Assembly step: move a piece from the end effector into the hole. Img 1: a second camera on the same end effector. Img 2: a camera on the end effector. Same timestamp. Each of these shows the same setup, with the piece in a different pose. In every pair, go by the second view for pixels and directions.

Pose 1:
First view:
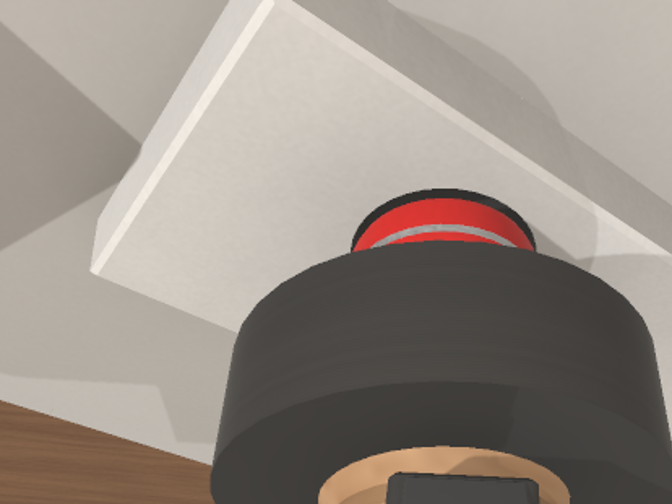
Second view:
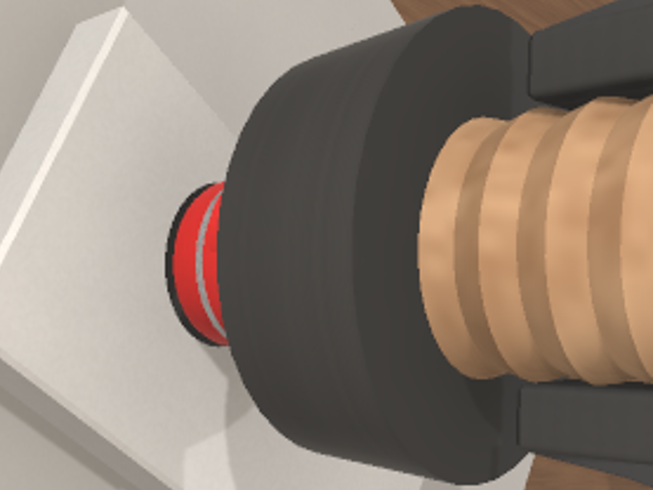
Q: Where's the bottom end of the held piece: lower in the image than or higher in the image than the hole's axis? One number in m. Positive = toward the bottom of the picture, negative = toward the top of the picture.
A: -0.0001
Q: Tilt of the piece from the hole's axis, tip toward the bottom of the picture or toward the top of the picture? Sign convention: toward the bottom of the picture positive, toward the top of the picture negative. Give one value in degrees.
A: 0
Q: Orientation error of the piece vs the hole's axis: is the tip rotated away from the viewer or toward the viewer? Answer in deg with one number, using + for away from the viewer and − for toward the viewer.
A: 0
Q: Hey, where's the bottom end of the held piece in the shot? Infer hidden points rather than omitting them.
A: [226, 264]
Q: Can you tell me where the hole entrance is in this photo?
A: [221, 265]
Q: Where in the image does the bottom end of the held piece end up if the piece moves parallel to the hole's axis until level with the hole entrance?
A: [221, 264]

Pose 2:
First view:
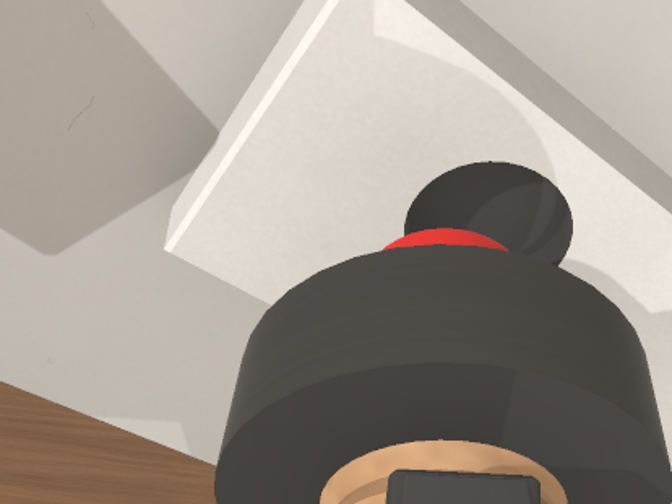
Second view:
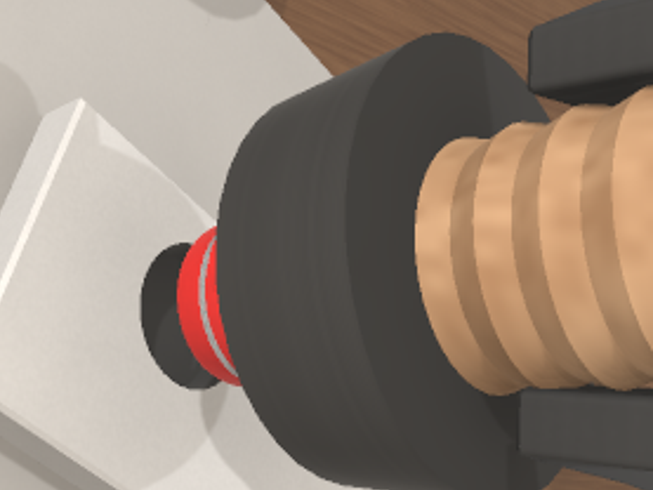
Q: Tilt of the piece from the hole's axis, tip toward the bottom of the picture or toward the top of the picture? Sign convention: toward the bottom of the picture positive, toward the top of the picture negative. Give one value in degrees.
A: 0
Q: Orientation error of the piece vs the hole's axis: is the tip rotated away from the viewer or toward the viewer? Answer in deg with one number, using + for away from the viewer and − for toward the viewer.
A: 0
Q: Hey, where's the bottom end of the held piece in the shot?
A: [231, 305]
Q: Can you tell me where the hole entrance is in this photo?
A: [193, 316]
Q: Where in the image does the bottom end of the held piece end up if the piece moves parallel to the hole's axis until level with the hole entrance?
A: [166, 316]

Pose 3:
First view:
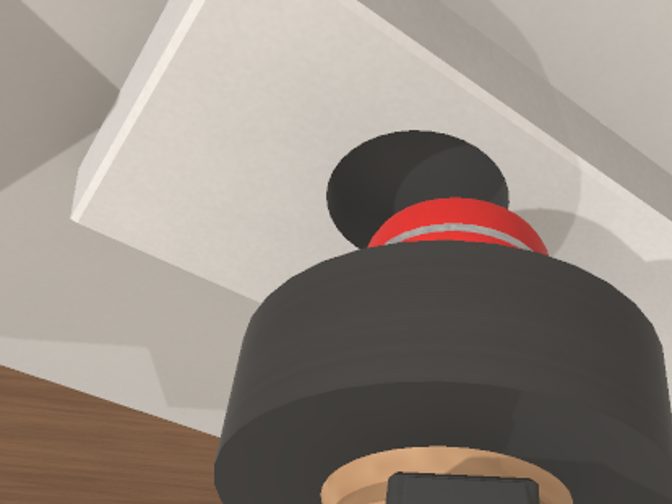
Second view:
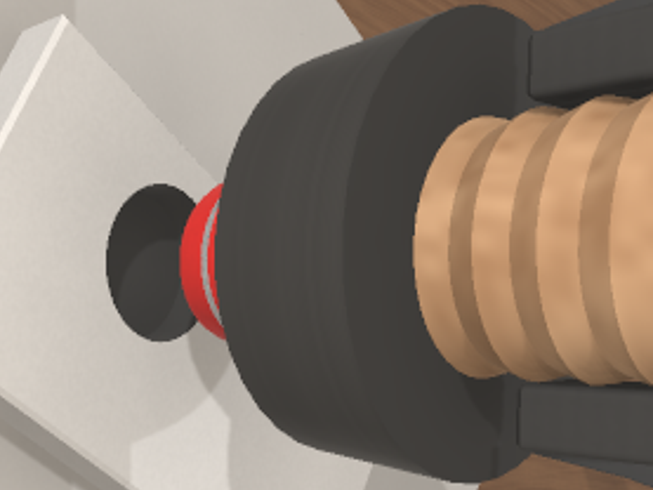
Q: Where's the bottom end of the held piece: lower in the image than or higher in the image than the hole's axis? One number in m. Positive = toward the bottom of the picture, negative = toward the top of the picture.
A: 0.0004
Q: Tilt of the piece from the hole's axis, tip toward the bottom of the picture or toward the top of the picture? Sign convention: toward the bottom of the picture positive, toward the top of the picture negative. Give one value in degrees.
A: 0
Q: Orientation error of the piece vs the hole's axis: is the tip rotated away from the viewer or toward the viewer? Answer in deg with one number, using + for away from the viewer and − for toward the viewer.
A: 3
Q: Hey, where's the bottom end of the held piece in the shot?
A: [234, 261]
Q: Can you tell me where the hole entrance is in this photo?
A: [162, 263]
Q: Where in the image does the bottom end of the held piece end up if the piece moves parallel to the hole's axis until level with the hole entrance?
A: [186, 264]

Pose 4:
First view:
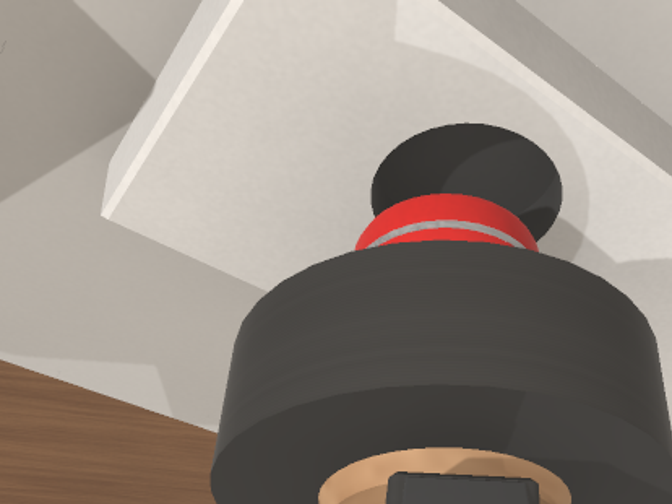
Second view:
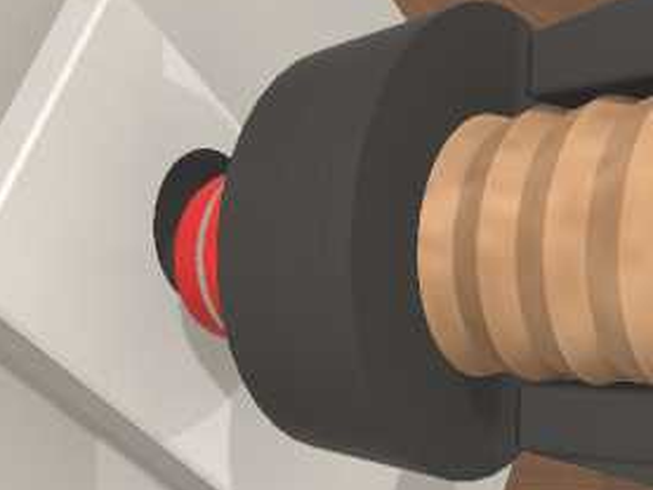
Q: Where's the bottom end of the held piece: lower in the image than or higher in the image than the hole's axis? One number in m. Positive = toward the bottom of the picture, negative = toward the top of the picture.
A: 0.0041
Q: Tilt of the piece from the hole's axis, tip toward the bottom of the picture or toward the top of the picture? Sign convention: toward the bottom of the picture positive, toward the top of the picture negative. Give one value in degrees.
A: -1
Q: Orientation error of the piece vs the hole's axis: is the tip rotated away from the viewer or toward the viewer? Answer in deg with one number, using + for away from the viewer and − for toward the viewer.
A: 0
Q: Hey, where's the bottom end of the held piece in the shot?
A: [227, 257]
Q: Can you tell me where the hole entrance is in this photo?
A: [208, 228]
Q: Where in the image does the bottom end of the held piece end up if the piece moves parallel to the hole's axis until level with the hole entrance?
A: [199, 258]

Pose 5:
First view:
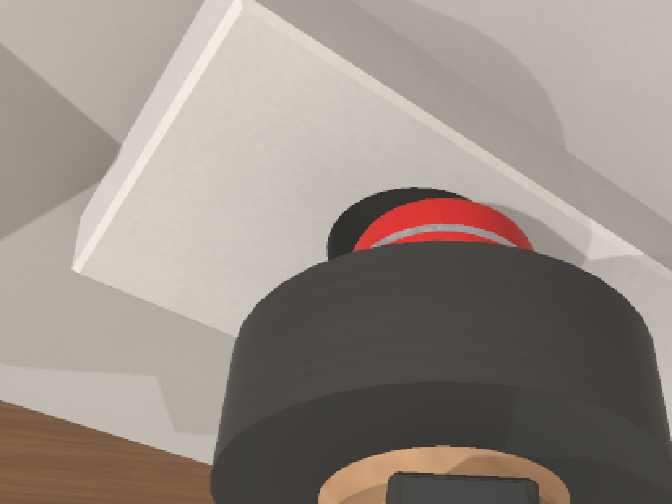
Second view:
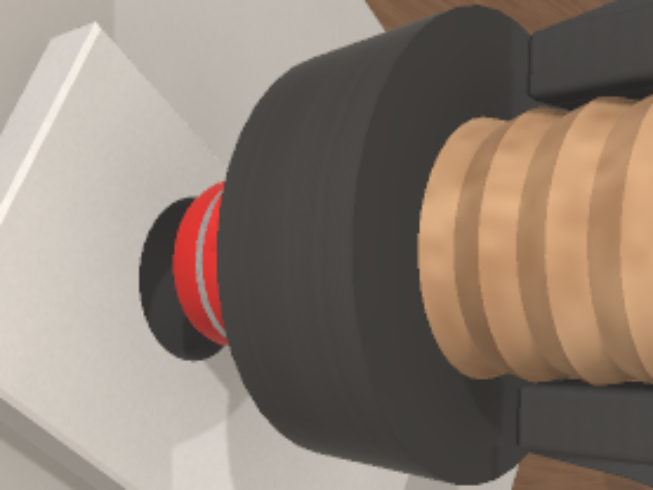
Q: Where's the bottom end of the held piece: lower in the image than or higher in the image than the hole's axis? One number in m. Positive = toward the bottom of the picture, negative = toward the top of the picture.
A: -0.0019
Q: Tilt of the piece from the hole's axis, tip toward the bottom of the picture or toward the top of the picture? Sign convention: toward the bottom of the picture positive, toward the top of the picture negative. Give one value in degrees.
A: 0
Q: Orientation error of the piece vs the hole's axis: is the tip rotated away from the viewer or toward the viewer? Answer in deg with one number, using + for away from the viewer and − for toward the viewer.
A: 0
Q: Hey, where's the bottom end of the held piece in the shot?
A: [226, 264]
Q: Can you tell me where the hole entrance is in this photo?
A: [196, 279]
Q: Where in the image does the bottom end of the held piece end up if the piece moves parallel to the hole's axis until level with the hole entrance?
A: [210, 265]

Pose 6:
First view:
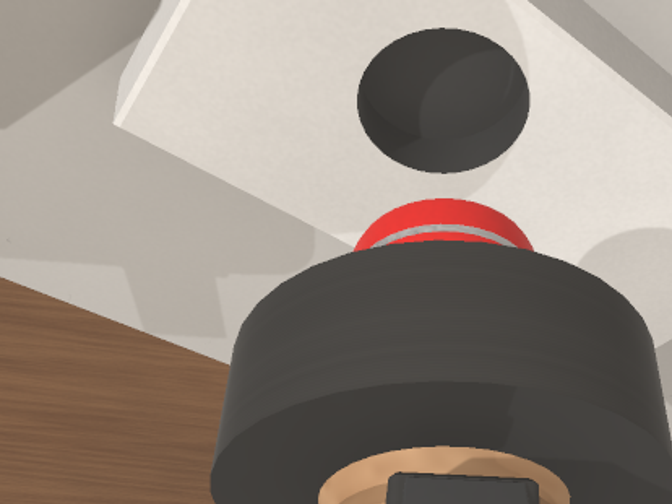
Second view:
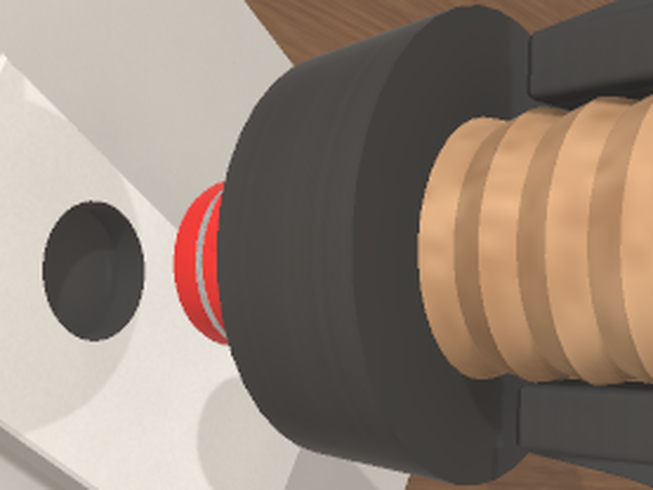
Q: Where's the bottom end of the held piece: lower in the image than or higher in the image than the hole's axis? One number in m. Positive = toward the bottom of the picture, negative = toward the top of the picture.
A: 0.0000
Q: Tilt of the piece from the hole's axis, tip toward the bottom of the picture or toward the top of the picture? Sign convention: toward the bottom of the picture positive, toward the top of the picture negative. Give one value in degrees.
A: 0
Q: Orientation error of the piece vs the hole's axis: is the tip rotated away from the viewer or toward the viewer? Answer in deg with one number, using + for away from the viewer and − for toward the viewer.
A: 0
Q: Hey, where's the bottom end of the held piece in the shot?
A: [226, 264]
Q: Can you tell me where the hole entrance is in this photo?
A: [95, 271]
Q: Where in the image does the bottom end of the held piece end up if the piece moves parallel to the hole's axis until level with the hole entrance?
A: [95, 271]
